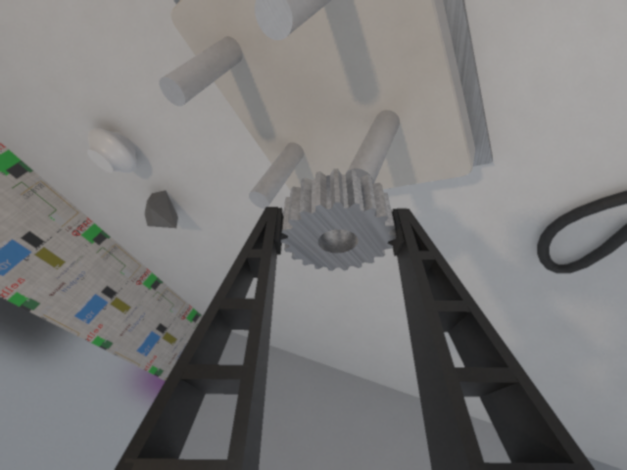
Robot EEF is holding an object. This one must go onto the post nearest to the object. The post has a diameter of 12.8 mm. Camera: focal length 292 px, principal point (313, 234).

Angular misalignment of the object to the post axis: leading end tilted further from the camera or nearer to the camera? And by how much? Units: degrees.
further, 6.3°
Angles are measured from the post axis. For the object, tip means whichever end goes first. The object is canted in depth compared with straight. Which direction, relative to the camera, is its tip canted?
Away from the camera
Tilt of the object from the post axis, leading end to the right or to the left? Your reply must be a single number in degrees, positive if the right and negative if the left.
-21.7
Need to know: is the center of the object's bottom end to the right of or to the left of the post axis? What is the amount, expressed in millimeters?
left, 3.0 mm
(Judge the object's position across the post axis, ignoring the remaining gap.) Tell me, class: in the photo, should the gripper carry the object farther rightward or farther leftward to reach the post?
It should carry it farther rightward.
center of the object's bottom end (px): (336, 209)
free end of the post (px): (358, 180)
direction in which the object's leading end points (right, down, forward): [0.01, -0.79, 0.61]
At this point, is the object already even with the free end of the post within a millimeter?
no
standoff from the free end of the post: 19.2 mm
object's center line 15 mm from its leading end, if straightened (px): (321, 238)
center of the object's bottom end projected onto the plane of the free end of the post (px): (351, 178)
